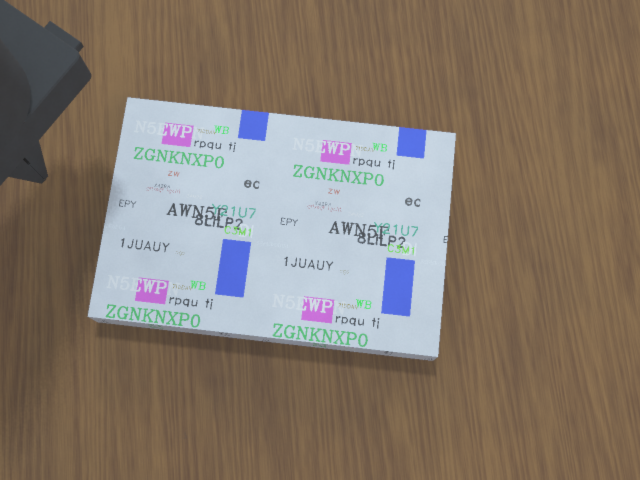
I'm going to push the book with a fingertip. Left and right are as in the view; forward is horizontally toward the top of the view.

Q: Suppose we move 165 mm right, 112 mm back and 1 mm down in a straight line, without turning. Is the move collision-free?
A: No
